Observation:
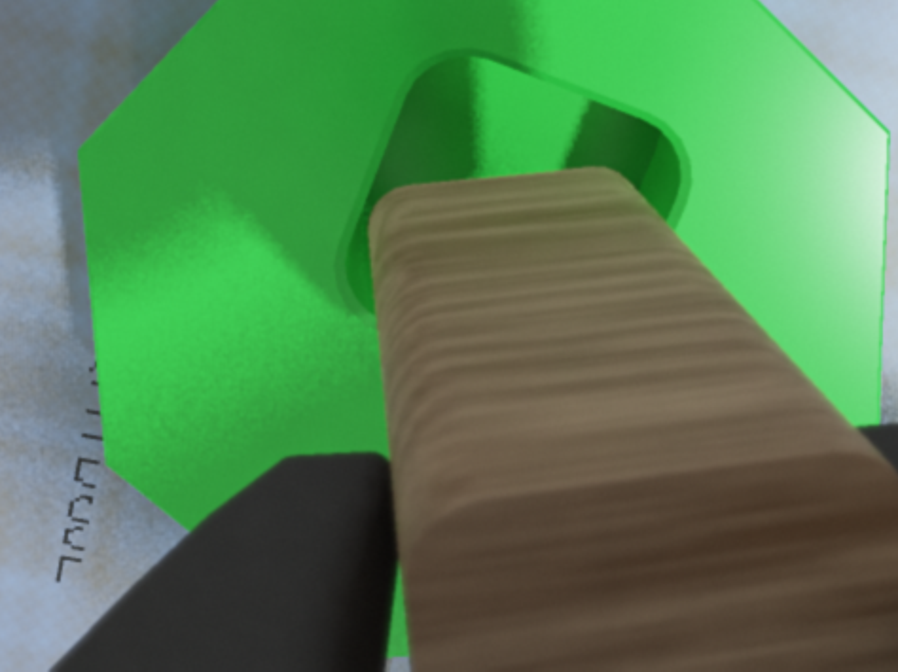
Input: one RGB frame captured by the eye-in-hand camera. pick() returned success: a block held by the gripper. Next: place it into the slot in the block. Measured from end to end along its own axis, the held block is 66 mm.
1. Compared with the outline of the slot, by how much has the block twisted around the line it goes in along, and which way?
Anticlockwise, 25°.
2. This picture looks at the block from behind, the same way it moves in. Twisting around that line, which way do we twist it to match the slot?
Clockwise.
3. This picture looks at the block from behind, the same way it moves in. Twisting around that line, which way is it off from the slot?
Counterclockwise.
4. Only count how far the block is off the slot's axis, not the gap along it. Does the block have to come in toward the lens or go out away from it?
in
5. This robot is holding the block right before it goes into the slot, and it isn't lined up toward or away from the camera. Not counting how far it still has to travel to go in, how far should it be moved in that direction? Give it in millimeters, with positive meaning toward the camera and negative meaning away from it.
+2.4 mm
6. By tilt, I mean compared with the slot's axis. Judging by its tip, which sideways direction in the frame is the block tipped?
Left
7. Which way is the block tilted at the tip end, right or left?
Left
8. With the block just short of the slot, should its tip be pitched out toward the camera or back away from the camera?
Out toward the camera
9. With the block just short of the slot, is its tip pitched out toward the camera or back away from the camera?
Back away from the camera
